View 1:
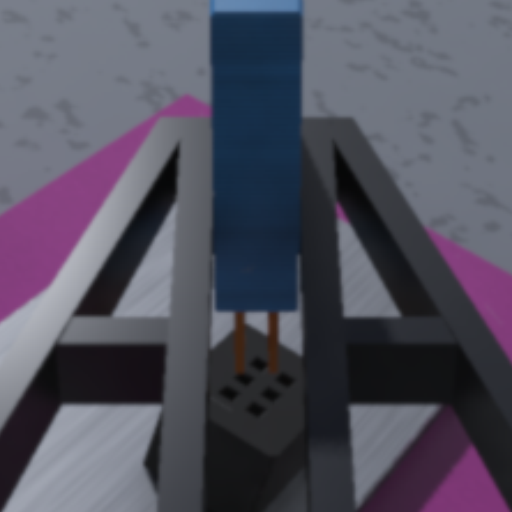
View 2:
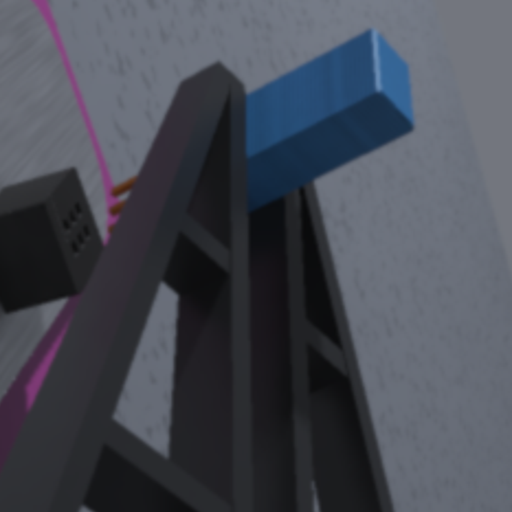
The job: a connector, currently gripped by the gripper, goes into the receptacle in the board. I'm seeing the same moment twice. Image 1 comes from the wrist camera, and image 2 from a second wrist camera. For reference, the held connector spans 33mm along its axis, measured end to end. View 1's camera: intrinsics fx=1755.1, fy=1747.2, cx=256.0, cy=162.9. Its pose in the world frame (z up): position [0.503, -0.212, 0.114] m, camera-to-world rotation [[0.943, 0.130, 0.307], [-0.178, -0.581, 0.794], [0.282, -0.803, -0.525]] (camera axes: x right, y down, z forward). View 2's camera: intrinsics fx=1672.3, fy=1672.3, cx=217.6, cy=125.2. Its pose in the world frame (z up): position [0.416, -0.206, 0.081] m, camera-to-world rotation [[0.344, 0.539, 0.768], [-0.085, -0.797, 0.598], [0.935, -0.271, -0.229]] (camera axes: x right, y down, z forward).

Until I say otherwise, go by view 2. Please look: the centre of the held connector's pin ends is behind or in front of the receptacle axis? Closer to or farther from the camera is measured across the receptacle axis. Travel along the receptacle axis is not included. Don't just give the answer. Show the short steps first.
View 2: leading end at [119, 219], receptacle at [76, 228]
View 1: leading end at [256, 347], receptacle at [258, 386]
Let g be the gap along the axis, d the offset away from view 2's camera, and s the offset downward in view 2
s ≈ 0.2 mm
In view 2 it looks 4.4 mm out along the axis: 0.95 g + 0.32 d = 4.4
In view 1 it looks -1.2 mm across the axis (right is positive): 0.5 d + 0.87 s = -1.2
Solving: g = 5.6 mm, d = -2.7 mm
So: in front
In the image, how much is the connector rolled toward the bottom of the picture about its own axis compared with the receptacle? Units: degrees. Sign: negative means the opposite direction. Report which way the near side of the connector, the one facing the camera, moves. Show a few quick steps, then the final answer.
Across its leading end, its midline runs from [109, 210] to [130, 227]
Matched to the receptacle, that would run from [110, 205] to [128, 232]
So it's rolled about 30° toward the bottom of the picture
So: 30
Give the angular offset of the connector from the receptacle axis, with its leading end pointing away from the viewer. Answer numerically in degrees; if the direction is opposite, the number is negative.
13
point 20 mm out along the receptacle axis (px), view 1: [333, 189]
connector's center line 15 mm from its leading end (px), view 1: [256, 192]
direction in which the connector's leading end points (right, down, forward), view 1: [0.00, 0.81, 0.58]
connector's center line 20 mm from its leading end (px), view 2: [282, 135]
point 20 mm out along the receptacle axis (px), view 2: [260, 177]
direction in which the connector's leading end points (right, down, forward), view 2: [-0.80, 0.42, 0.43]
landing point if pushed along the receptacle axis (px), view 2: [68, 233]
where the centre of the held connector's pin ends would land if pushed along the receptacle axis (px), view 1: [236, 399]
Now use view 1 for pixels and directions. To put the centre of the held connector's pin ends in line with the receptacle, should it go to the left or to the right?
right
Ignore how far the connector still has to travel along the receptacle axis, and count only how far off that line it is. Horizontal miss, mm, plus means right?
-1.2 mm
